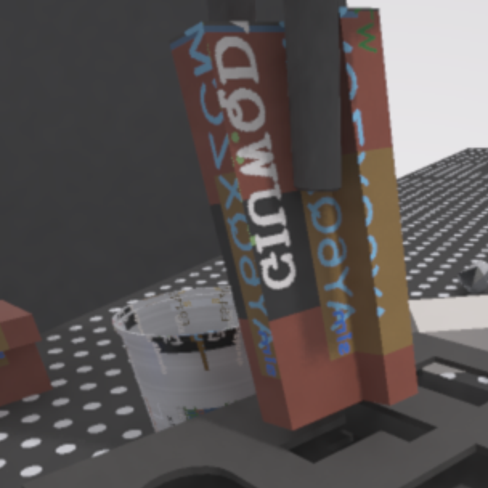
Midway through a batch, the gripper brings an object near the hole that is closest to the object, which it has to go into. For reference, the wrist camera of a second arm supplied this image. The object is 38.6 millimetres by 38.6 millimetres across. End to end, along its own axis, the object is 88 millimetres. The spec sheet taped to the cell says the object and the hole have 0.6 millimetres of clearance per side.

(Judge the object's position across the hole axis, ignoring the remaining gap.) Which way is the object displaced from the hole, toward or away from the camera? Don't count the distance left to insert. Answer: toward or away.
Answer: away
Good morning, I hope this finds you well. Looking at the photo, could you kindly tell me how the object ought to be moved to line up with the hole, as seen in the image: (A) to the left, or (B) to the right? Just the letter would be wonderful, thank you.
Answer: B
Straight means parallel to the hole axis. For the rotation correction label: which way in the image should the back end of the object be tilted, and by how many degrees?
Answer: Right, 5°
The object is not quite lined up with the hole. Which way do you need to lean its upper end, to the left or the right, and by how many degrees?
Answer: To the right, 5°
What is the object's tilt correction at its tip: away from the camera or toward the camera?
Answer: The tip needs 6° away from the camera.
